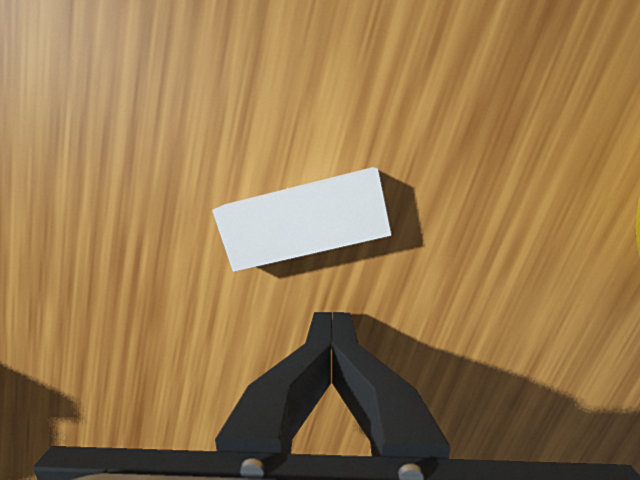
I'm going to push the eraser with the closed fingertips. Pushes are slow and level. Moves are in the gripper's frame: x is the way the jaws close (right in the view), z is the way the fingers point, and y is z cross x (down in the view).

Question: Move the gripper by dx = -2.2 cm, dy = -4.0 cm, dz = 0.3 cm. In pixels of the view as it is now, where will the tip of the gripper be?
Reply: (276, 235)

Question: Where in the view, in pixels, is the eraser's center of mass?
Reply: (303, 219)

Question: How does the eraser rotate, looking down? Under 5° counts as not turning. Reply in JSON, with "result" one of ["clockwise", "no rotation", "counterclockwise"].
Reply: {"result": "clockwise"}

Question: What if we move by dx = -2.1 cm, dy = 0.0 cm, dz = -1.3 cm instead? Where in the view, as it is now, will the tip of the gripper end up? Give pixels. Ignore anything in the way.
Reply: (276, 349)

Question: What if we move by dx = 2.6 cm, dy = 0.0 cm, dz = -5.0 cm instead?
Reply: (429, 441)

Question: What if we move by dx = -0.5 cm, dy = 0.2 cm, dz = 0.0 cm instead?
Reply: (320, 334)

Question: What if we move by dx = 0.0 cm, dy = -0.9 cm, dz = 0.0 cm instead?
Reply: (332, 311)
